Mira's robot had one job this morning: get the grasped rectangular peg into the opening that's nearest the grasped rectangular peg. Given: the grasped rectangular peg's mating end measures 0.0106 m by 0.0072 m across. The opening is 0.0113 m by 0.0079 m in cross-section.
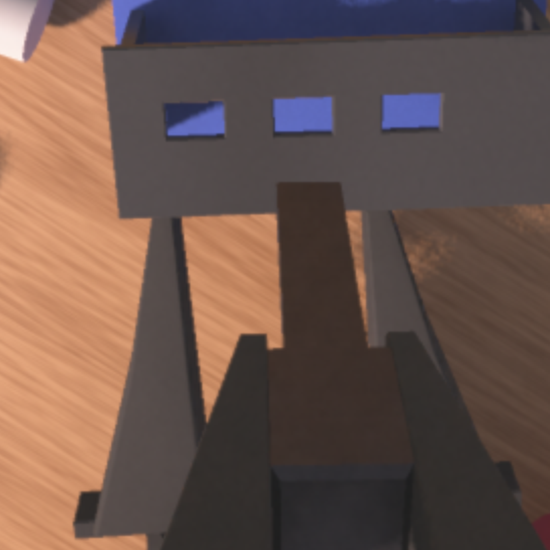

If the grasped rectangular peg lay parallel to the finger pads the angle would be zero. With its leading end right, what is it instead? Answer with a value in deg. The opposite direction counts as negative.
0

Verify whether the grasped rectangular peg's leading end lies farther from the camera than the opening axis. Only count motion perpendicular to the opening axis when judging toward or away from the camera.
no

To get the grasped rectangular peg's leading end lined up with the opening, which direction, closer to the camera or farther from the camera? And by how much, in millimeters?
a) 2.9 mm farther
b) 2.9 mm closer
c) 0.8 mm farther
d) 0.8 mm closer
c

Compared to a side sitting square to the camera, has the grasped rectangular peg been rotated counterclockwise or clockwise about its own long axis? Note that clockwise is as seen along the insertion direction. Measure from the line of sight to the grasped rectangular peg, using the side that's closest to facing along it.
clockwise
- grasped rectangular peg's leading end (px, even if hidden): (308, 199)
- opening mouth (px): (303, 117)
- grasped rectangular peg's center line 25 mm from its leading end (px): (318, 299)
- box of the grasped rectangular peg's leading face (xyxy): [278, 182, 337, 216]
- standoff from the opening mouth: 29.7 mm
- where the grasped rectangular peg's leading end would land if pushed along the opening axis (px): (299, 113)
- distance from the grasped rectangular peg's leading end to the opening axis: 1.1 mm
